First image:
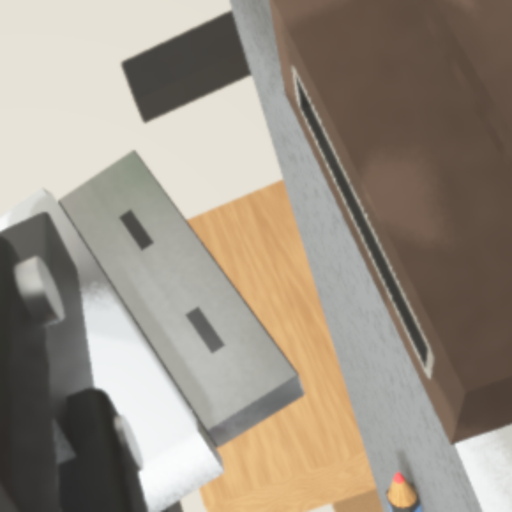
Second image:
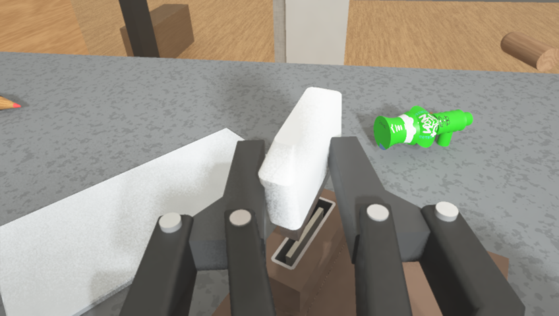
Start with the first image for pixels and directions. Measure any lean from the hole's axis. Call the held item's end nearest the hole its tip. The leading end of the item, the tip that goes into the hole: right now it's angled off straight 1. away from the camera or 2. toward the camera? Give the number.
1
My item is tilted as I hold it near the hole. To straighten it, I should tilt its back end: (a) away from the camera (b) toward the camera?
a
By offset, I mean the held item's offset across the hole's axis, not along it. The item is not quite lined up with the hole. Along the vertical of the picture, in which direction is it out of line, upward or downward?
Upward
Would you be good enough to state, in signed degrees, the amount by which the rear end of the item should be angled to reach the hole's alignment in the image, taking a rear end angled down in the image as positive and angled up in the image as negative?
-10.8°
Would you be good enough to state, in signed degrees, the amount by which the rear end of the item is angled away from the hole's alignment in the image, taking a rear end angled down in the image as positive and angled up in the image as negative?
+10.8°
